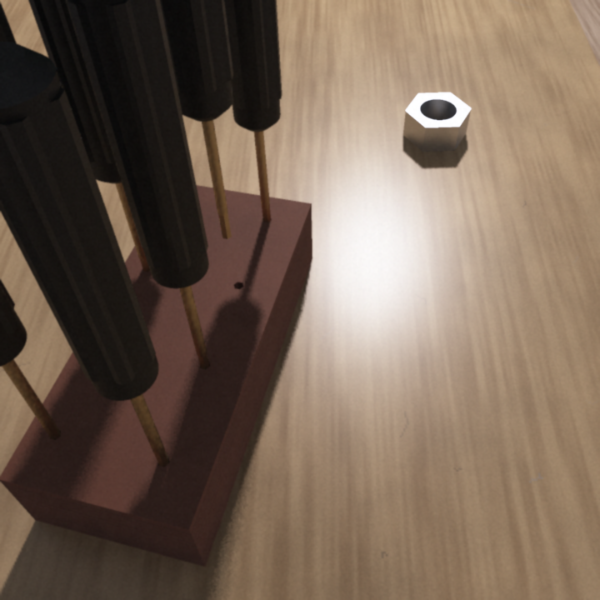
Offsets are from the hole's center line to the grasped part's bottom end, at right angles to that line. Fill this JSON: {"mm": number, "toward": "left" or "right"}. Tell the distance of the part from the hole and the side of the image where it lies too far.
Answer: {"mm": 1, "toward": "left"}
